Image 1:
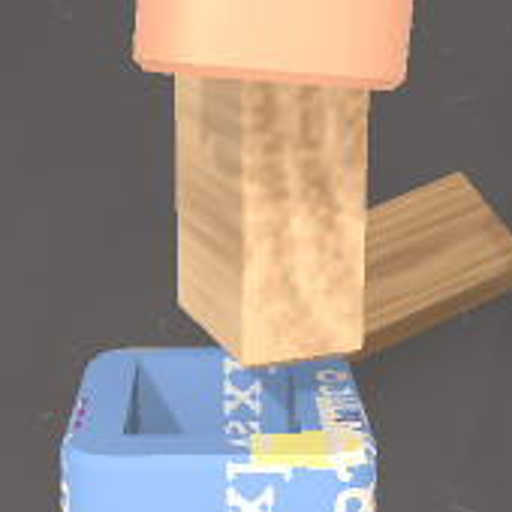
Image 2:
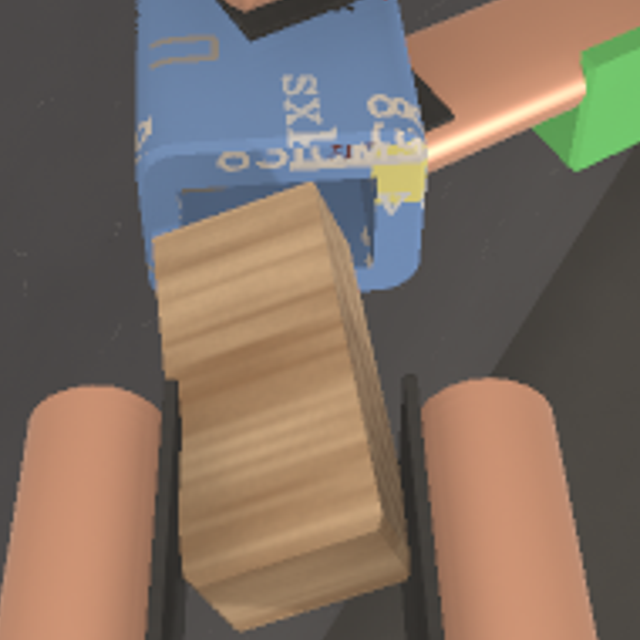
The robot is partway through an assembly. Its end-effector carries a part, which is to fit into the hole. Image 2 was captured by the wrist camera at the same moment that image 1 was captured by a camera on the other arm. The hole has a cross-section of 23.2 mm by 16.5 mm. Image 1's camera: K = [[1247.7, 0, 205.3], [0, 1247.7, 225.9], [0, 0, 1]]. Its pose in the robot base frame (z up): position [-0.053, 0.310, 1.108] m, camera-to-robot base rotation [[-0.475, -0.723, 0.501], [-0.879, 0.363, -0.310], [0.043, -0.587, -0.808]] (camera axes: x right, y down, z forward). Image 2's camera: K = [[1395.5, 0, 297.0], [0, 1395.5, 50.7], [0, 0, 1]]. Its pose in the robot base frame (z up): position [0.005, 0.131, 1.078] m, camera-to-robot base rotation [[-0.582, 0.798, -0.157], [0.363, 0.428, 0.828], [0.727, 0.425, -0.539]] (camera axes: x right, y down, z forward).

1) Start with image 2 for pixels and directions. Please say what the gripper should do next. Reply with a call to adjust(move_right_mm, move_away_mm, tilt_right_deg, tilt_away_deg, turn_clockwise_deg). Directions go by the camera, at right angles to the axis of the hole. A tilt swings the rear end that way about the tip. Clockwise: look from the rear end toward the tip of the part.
adjust(3.2, 5.6, -4, 0, 20)
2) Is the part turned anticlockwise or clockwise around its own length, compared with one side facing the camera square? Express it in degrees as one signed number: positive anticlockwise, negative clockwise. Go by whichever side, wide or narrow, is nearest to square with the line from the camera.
16
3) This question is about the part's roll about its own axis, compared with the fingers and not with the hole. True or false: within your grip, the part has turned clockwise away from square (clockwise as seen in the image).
False
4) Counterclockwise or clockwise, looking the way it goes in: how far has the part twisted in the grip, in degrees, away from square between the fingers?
counterclockwise, 20 degrees
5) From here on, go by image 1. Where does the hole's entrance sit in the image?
(212, 392)
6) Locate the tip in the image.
(265, 333)
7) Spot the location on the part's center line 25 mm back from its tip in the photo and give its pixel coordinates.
(266, 92)
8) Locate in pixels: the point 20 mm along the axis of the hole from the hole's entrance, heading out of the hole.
(211, 198)
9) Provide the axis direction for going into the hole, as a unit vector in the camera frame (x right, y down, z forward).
[0.01, 0.98, 0.21]
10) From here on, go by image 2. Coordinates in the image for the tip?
(251, 236)
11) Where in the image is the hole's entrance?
(278, 229)
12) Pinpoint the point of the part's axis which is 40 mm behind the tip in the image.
(304, 568)
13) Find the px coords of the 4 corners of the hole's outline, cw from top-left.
(176, 189), (377, 177), (372, 266), (184, 279)
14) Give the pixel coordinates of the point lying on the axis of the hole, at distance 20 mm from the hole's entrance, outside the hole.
(291, 372)
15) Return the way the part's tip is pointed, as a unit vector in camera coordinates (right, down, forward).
[-0.15, -0.67, 0.72]
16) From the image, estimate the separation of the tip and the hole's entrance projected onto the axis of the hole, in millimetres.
5.2 mm
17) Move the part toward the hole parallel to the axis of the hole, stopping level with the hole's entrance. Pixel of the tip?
(248, 201)
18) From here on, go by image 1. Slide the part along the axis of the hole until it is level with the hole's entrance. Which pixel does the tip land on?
(265, 381)
